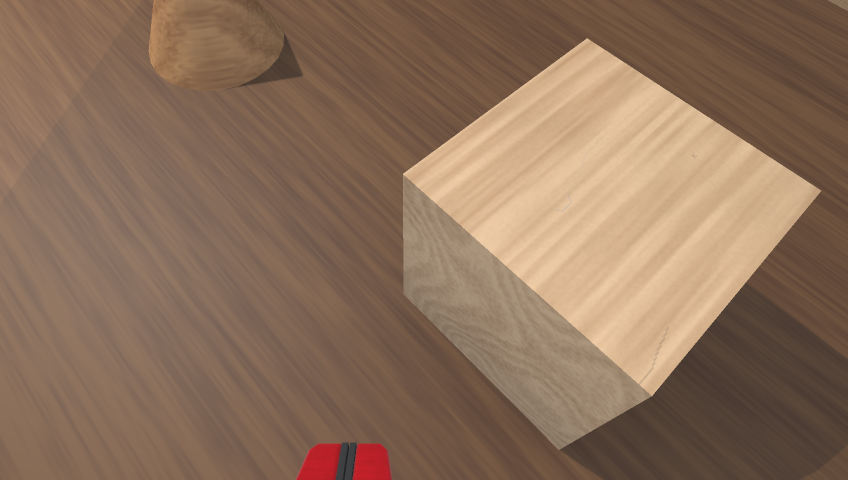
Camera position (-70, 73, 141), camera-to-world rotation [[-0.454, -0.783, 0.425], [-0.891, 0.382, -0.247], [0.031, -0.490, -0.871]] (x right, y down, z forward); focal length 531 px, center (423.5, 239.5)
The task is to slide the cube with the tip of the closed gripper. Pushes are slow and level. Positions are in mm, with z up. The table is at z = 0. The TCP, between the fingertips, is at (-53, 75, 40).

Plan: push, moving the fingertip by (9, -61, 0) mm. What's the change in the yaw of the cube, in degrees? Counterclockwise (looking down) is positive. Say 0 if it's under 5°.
22

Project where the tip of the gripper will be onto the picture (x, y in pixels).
(599, 272)

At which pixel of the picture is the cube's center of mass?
(572, 252)

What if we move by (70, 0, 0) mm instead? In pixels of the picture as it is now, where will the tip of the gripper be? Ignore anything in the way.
(231, 165)
